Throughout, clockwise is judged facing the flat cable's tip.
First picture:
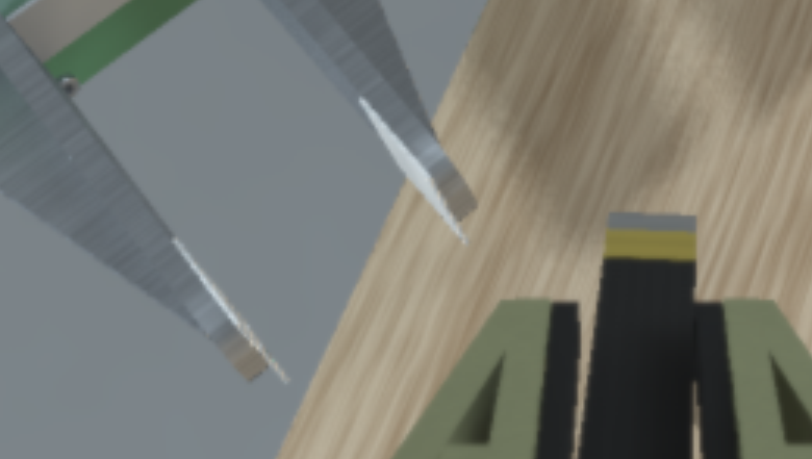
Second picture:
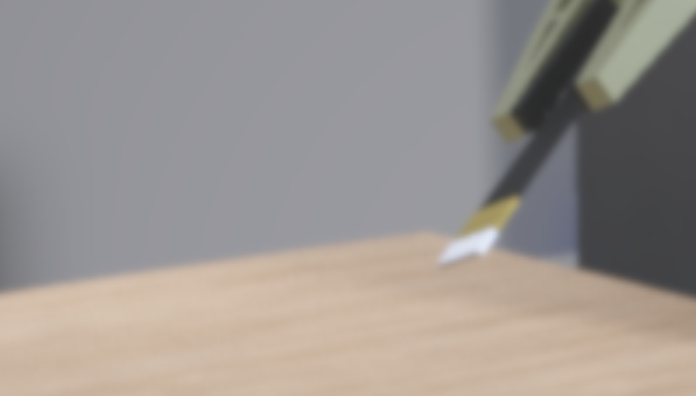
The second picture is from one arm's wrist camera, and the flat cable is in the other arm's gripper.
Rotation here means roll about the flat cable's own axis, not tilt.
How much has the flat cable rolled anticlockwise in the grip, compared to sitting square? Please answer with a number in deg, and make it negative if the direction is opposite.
2
